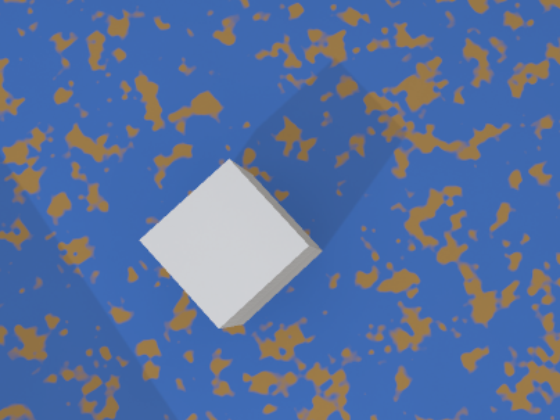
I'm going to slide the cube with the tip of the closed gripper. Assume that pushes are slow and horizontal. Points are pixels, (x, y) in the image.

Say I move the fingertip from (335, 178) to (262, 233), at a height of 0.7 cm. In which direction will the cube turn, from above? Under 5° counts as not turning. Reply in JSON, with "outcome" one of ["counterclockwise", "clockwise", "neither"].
{"outcome": "neither"}
